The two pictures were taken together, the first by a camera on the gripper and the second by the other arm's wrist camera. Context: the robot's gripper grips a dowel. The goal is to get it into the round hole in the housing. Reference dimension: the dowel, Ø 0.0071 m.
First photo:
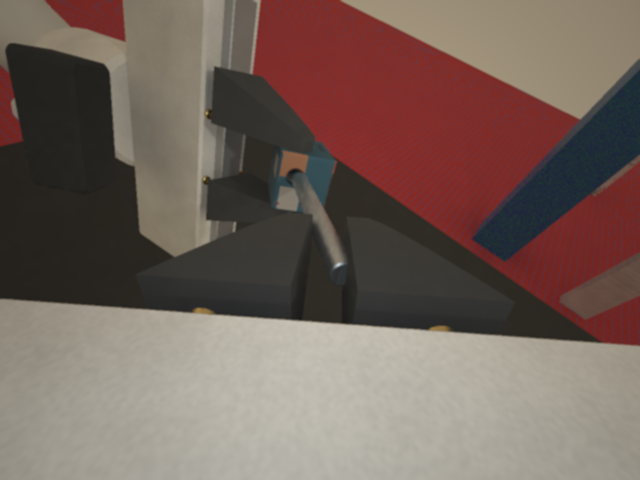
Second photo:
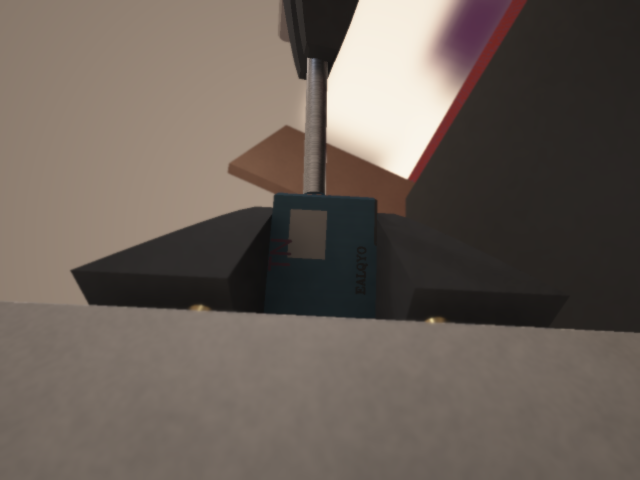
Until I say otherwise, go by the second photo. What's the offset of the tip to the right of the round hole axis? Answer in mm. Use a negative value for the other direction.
-0.2
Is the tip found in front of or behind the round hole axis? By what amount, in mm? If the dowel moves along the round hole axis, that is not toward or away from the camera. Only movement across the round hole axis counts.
behind, 1.5 mm
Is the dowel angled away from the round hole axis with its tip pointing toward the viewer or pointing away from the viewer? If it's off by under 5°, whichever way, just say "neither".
neither
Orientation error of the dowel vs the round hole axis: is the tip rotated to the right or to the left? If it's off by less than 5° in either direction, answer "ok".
ok
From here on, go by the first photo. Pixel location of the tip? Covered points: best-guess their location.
(299, 179)
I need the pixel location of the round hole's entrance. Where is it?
(295, 178)
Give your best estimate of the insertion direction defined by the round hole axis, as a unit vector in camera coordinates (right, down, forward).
[-0.20, -0.52, 0.83]
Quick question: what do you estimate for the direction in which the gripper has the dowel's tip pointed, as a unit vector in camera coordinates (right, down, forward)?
[-0.22, -0.49, 0.84]
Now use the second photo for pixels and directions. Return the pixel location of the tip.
(314, 196)
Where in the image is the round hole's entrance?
(314, 202)
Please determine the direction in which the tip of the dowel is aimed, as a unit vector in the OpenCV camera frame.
[-0.01, 0.98, -0.19]
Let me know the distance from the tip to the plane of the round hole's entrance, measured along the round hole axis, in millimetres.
2.2 mm
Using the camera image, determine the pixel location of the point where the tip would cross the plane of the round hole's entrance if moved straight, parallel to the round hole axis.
(314, 203)
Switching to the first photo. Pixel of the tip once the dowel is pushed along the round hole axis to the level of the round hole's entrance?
(298, 178)
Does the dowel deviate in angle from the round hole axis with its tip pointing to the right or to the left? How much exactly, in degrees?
left, 2°
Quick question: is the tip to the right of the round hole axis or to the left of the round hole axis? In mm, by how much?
right, 1.5 mm
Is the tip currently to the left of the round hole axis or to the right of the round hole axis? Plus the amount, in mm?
right, 1.5 mm
